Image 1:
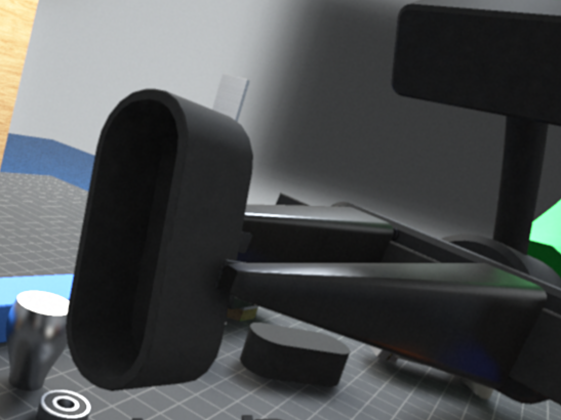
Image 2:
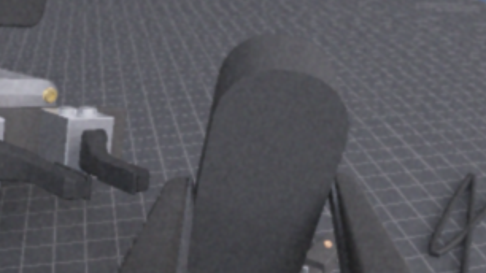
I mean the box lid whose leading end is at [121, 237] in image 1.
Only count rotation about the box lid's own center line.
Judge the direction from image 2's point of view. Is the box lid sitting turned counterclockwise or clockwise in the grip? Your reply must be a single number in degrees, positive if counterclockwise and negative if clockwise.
-14

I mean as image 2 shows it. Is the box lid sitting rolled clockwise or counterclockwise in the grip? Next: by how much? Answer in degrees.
clockwise, 14 degrees

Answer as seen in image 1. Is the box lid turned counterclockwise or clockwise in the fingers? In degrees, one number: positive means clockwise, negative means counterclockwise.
-14

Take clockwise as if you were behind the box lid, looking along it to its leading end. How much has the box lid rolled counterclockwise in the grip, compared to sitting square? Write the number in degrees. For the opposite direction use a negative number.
-14

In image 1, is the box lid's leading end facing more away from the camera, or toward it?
toward
